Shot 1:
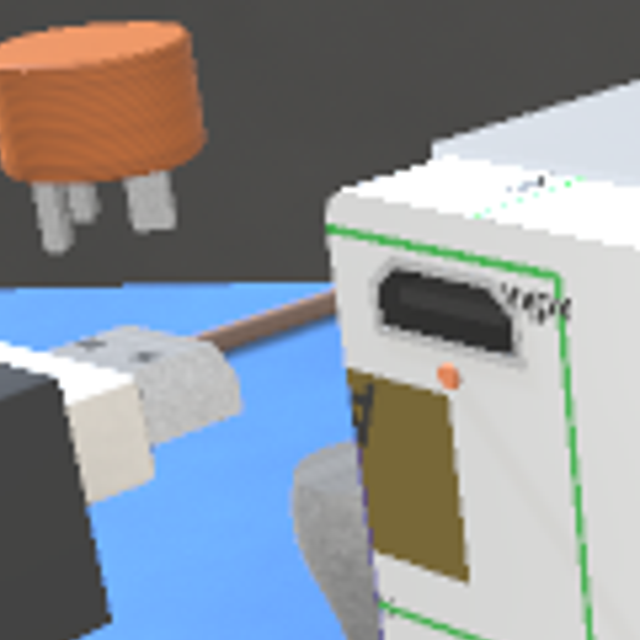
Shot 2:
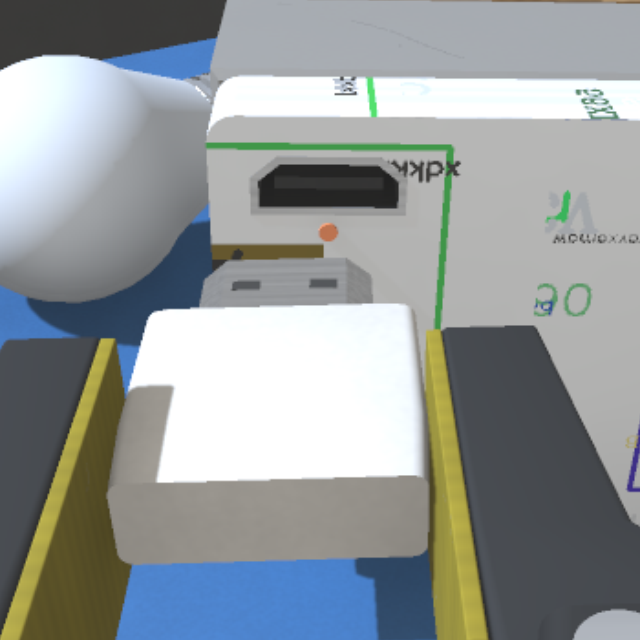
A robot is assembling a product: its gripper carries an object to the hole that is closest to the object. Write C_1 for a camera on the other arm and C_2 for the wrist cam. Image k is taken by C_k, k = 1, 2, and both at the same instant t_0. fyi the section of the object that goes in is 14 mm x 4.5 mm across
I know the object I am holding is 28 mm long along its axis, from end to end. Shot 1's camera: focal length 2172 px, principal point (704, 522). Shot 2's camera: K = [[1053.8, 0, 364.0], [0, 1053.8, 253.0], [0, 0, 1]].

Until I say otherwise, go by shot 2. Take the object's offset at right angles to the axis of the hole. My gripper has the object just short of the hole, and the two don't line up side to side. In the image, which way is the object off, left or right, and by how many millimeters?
Left, 3.6 mm
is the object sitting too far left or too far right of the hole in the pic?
too far left
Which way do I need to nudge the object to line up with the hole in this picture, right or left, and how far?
Right, 3.6 mm
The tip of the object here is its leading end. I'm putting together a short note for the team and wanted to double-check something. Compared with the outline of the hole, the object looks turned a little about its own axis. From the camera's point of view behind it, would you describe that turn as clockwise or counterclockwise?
Counterclockwise
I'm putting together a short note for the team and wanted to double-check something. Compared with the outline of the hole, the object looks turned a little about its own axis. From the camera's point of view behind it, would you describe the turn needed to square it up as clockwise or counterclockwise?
Clockwise
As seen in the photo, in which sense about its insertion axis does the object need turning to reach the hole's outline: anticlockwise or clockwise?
clockwise
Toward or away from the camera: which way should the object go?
Away from the camera
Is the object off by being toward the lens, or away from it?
Toward the lens, 1.6 mm.
